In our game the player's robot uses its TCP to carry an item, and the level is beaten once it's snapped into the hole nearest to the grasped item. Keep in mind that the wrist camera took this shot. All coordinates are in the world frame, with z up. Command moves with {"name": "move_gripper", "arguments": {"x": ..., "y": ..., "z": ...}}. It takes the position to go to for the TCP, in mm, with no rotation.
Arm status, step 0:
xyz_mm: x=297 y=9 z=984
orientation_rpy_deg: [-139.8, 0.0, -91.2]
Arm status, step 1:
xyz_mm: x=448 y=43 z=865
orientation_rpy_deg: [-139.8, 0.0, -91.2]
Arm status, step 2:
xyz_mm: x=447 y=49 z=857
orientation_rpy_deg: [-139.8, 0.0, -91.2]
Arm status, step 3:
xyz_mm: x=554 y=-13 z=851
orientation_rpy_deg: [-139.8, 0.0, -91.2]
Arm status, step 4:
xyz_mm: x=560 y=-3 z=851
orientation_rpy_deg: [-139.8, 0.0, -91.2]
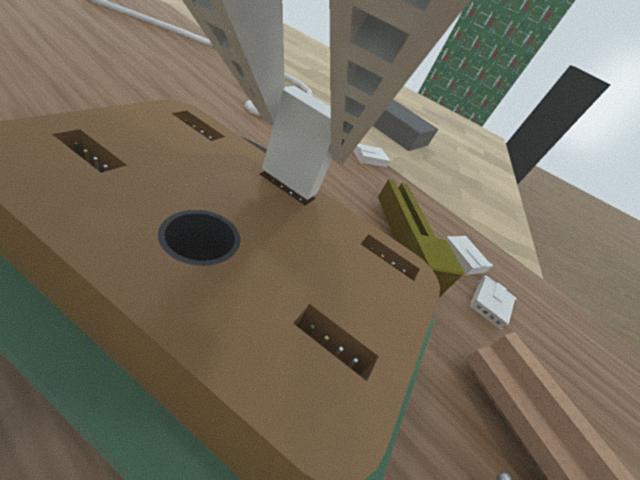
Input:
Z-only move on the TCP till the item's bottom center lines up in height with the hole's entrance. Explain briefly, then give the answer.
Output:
Now at x=560 y=-3 z=851
Move by x=0 y=0 z=-2
x: 560 + 0 = 560
y: -3 + 0 = -3
z: 851 - 2 = 849
=> {"name": "move_gripper", "arguments": {"x": 560, "y": -3, "z": 849}}
